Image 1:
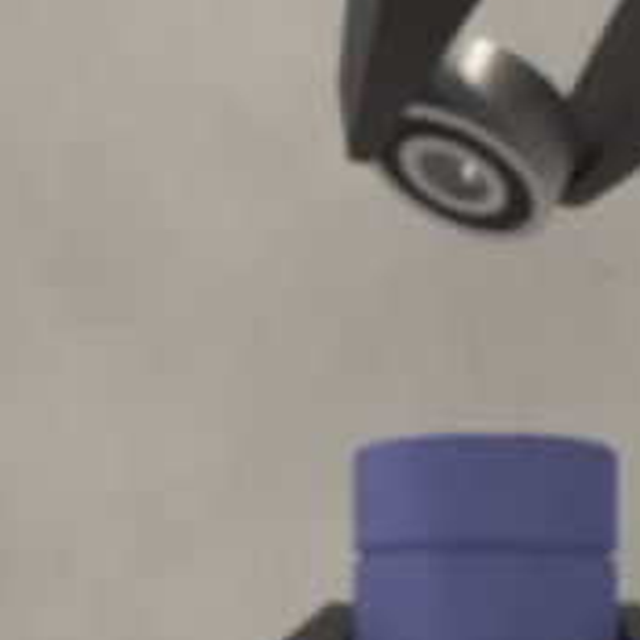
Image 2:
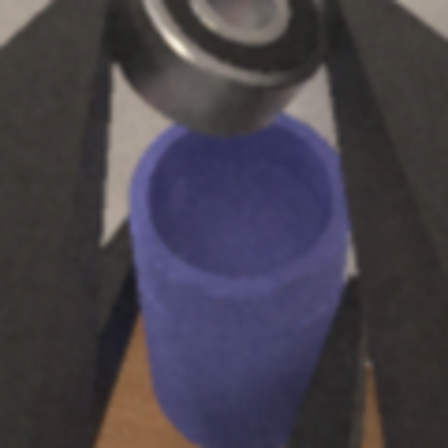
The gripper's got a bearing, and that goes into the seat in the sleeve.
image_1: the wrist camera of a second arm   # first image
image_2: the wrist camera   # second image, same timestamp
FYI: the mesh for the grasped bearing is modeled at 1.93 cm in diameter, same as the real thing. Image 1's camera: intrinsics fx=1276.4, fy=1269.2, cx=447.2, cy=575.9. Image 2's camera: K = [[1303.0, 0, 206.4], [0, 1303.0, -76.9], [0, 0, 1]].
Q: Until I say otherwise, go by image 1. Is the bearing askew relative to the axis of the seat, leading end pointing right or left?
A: left
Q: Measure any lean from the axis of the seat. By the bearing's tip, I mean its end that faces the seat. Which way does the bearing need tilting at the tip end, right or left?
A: Right
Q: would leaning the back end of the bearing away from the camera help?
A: no
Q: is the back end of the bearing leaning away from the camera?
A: yes
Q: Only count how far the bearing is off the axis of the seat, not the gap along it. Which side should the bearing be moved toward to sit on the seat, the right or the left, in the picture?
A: right
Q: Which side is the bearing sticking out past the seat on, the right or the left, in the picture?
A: left
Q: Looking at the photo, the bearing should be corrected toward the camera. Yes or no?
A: No
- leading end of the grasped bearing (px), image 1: [452, 177]
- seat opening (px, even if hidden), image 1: [485, 453]
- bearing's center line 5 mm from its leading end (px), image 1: [475, 133]
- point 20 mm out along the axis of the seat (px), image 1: [484, 241]
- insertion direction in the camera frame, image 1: [0.00, 1.00, -0.05]
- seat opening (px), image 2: [239, 193]
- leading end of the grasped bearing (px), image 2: [201, 47]
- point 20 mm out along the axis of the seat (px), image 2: [237, 81]
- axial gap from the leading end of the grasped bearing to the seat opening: 26 mm
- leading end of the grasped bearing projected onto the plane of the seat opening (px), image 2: [208, 195]
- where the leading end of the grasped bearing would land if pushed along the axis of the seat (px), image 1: [452, 450]
